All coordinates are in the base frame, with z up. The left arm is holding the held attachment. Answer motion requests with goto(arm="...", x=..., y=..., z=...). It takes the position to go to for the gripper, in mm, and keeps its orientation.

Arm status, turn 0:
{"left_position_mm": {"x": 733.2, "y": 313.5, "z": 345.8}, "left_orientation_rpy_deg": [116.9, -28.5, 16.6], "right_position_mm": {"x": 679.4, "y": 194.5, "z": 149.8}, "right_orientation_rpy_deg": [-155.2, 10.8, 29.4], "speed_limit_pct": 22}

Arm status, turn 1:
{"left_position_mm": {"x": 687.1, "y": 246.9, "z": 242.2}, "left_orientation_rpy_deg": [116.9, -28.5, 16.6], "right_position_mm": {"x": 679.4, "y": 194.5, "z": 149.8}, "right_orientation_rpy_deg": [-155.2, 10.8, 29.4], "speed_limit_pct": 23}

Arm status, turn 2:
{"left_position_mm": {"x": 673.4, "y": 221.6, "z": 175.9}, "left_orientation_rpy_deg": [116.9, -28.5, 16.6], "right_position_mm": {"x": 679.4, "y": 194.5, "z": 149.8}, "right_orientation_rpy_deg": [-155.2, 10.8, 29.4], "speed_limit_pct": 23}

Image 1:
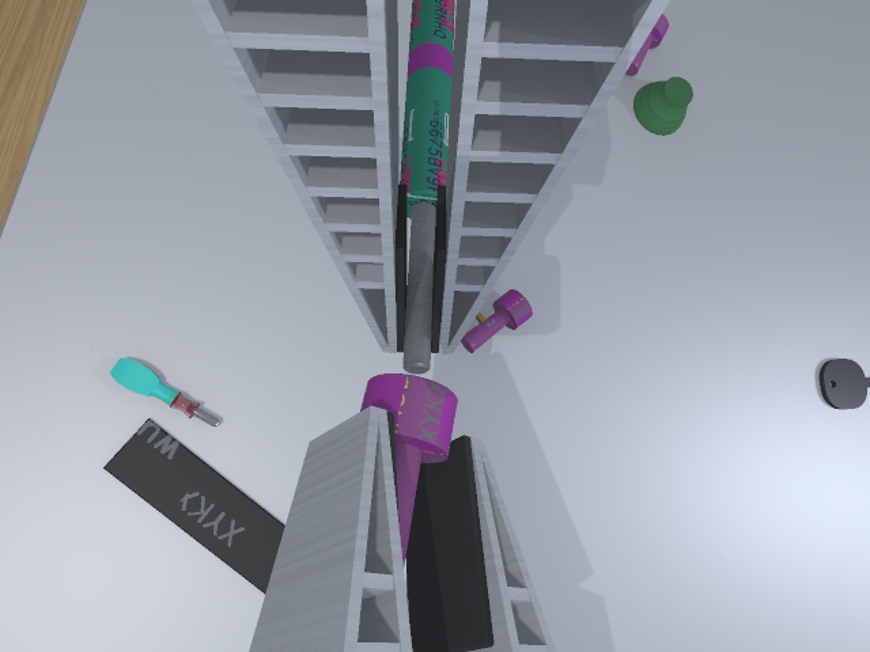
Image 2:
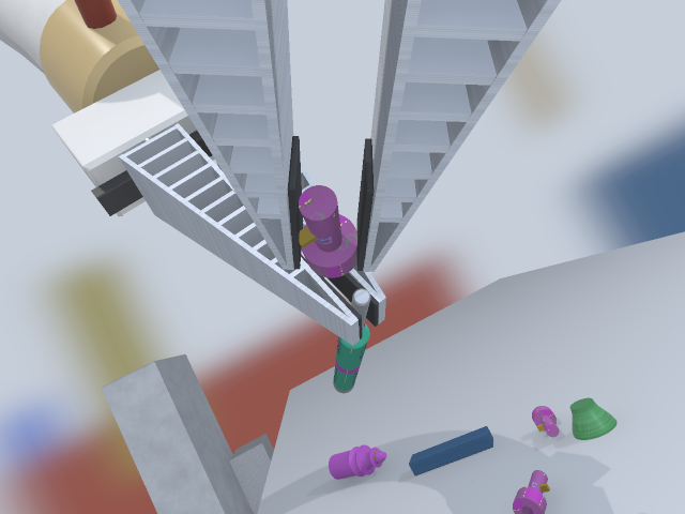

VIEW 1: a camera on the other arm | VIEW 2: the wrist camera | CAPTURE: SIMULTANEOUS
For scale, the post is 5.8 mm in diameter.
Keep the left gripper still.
goto(arm="left", x=673.4, y=221.6, z=175.9)
